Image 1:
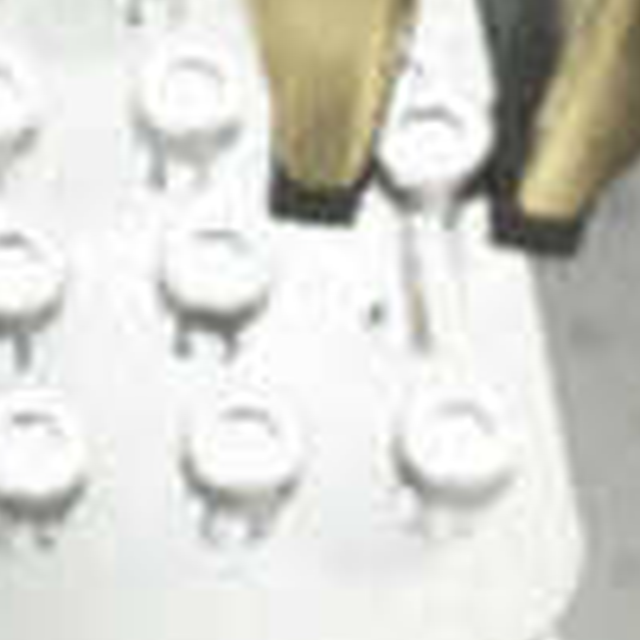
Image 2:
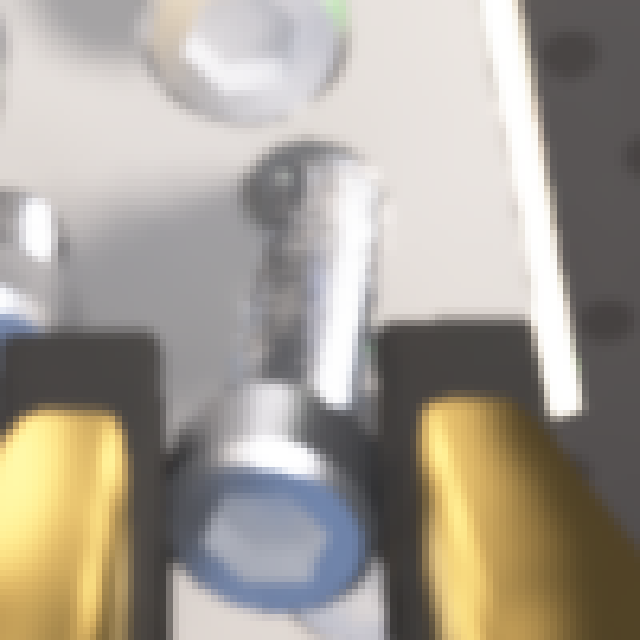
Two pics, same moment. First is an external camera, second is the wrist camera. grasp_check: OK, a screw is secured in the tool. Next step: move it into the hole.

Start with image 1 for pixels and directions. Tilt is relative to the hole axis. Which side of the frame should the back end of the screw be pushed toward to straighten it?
Right
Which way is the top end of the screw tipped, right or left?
It's tipped left.
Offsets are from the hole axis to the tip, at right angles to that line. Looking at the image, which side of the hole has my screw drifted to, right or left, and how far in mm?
Right, 1.5 mm
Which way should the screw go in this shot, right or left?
It should go left.
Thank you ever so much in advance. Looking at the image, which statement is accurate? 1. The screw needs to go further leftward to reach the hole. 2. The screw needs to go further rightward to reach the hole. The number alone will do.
1
